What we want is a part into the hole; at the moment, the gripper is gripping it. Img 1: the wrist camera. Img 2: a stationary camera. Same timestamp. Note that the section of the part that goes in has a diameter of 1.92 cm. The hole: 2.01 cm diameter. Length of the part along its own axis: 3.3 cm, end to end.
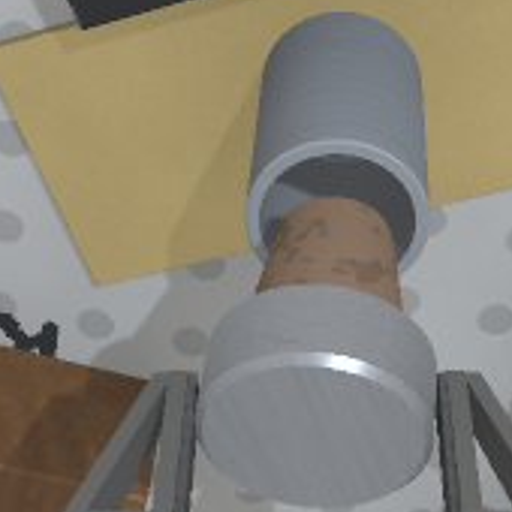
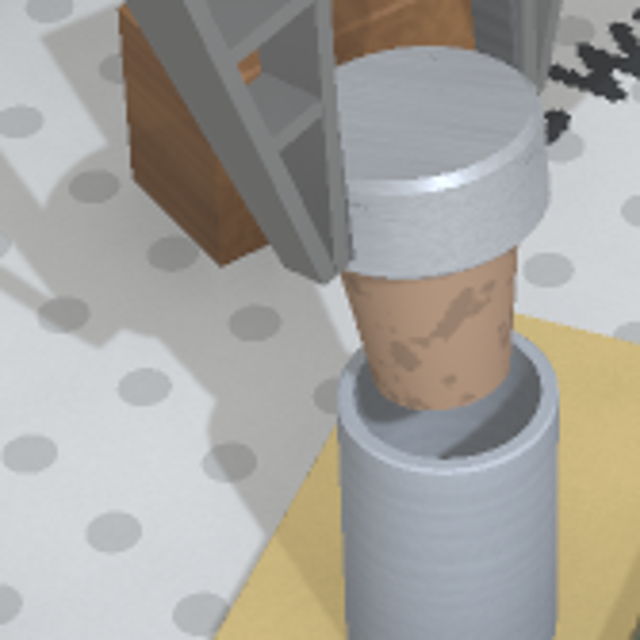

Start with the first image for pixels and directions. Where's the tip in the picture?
(335, 241)
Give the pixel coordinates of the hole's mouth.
(337, 222)
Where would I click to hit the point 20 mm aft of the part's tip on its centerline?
(322, 356)
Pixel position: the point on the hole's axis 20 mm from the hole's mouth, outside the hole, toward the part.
(334, 317)
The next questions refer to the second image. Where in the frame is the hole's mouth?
(447, 390)
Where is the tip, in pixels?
(441, 367)
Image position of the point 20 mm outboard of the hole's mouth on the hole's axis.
(445, 253)
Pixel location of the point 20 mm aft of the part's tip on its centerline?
(423, 214)
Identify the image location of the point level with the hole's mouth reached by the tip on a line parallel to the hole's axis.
(441, 385)
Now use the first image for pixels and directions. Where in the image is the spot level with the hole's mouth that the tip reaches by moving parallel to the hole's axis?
(335, 229)
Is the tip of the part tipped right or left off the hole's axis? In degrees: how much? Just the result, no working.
2.9° right
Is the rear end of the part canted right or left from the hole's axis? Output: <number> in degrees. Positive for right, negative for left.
-2.9
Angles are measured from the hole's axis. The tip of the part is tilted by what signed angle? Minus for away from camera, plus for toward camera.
+8.5°
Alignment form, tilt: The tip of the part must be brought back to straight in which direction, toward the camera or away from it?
The tip must be brought back 8.5° away from the camera.
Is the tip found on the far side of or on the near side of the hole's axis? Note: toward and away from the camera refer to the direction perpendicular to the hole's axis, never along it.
far side
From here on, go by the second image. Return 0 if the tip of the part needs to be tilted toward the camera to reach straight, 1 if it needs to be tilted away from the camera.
1
